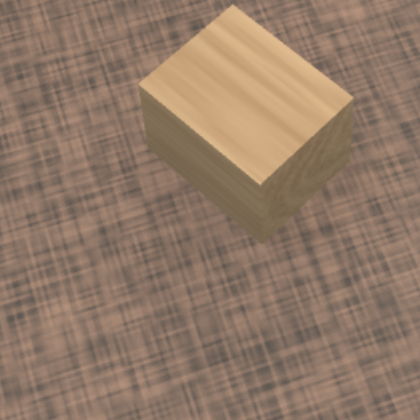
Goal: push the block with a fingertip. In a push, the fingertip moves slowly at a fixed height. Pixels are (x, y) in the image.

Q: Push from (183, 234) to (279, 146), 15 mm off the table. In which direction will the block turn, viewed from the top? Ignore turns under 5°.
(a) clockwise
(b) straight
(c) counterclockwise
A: c
